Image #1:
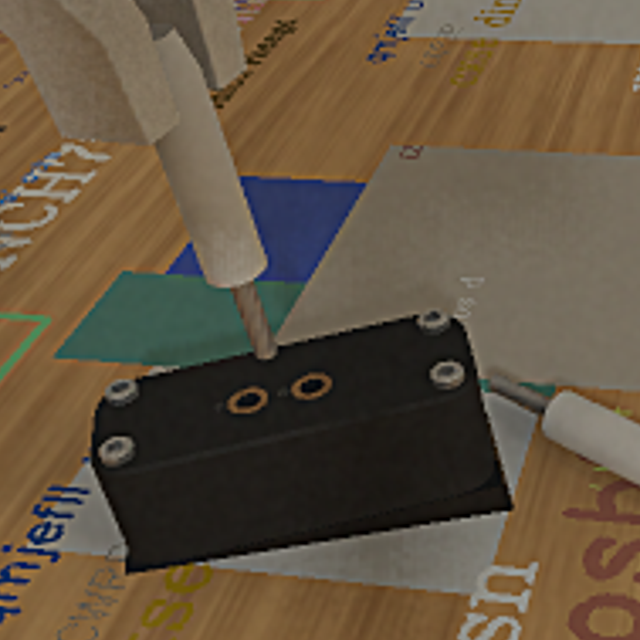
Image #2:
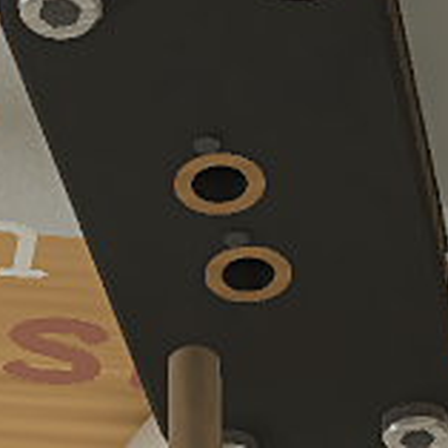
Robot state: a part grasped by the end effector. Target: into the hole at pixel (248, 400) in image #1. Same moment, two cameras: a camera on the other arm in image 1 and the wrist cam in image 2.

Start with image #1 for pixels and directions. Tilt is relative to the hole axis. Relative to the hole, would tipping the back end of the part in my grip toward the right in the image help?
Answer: Yes
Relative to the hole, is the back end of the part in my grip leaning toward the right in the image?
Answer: No
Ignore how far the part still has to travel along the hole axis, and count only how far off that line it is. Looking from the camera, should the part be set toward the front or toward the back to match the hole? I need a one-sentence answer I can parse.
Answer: It should be set toward the back.
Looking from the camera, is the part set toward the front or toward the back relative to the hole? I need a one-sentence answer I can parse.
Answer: It is set toward the front.
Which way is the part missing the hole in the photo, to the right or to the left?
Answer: It's missing it to the right.
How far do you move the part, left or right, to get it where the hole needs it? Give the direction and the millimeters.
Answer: 5.7 mm left
